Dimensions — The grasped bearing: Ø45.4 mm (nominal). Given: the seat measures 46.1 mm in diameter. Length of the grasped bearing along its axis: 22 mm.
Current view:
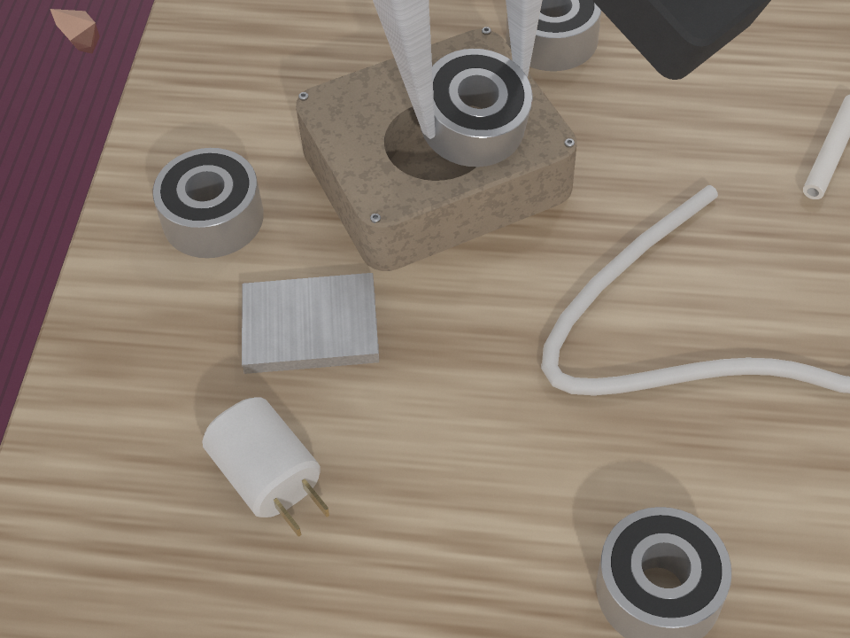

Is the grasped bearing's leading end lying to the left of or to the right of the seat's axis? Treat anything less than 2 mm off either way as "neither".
Right

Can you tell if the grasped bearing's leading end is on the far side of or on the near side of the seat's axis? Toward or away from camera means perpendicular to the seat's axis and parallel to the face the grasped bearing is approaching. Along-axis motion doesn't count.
Far side

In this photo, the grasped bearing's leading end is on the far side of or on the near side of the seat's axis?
Far side

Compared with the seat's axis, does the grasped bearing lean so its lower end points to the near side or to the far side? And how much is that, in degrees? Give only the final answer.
Far side, 8 deg

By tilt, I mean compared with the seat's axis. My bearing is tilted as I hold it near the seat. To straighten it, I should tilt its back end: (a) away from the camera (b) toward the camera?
a

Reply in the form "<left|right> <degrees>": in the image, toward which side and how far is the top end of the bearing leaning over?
right 7

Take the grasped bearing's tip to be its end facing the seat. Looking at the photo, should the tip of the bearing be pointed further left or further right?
It should be pointed further right.

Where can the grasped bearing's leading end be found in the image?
(472, 122)

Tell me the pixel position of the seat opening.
(437, 140)

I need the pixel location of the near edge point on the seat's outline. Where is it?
(437, 180)

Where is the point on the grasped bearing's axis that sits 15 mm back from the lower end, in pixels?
(476, 101)

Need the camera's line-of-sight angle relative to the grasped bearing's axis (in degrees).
36 deg

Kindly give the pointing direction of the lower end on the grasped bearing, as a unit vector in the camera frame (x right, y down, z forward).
[-0.08, 0.45, 0.89]

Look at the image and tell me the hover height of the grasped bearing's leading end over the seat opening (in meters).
0.007 m

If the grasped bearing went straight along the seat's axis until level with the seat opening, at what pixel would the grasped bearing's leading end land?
(472, 134)

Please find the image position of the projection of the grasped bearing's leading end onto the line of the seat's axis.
(436, 128)

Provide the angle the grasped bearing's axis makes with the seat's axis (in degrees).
10 deg
